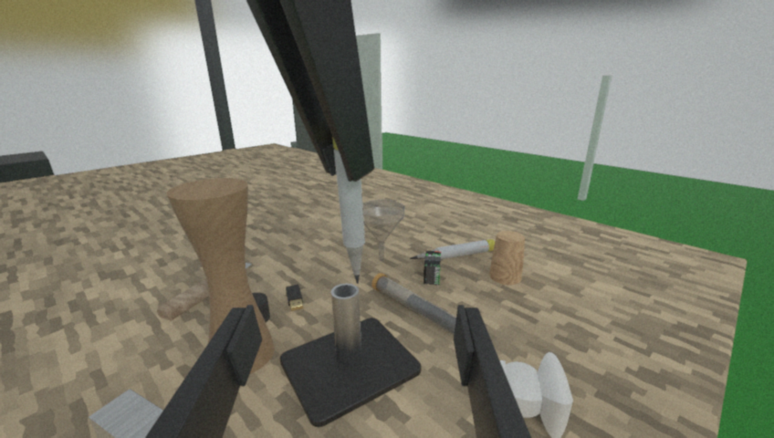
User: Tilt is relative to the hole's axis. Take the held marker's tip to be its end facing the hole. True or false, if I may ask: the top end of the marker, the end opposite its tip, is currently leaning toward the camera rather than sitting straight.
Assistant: True
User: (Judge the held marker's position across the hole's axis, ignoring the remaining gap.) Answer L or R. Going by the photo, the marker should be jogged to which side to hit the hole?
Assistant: L
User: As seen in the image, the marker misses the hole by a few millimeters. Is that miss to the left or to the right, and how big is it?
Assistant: To the right, 9.8 mm
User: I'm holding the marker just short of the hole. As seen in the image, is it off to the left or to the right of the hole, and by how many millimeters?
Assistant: To the right, 9.8 mm
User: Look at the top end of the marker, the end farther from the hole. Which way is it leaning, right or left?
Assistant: Left
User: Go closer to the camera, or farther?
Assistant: Closer.
